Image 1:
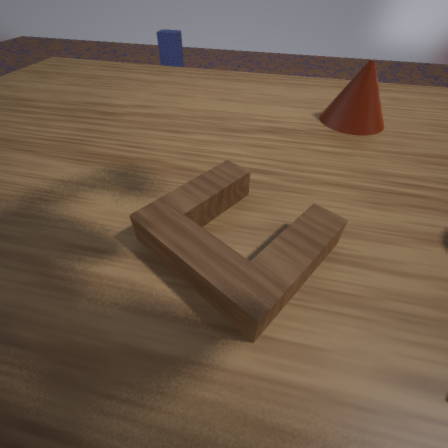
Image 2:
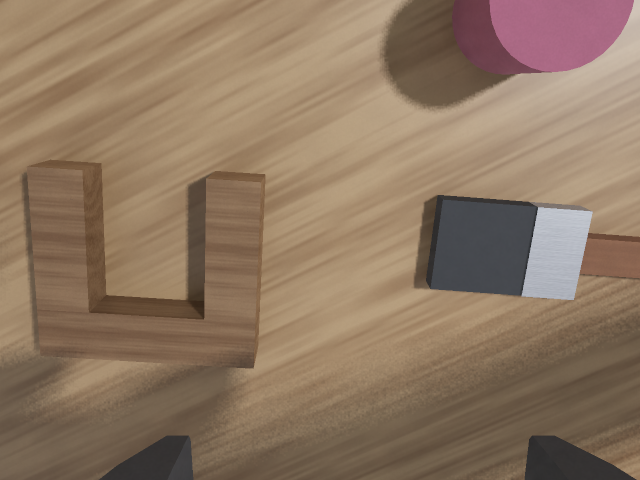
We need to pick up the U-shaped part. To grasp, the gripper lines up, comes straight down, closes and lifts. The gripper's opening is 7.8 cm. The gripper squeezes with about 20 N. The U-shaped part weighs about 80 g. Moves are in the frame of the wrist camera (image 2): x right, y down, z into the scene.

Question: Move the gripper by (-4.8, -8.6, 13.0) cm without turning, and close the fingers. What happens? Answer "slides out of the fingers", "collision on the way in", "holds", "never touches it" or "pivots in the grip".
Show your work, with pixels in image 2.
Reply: Open fingertips: (152, 166) and (320, 167)
Their height above the table: 1.0 cm
Way in: clear.
The fingers overlap it by 1.3 cm from their tips.
Width at the pads: 2.4 cm
Once gripped, the pads press on it head-on.
Weight: about 80 g
Center of mass: (153, 280), 6.7 cm horizontally from the middle of where it's gripped
The pads can hold that.
Answer: holds

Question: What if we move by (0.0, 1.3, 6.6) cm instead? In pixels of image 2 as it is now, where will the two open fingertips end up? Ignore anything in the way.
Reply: (235, 424) and (456, 424)

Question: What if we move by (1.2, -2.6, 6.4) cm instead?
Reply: (269, 314) and (493, 314)

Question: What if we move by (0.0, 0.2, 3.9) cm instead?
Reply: (221, 417) and (478, 417)

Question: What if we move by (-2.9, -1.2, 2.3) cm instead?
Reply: (105, 384) and (389, 384)

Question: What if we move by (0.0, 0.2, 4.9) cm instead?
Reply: (227, 406) and (470, 406)
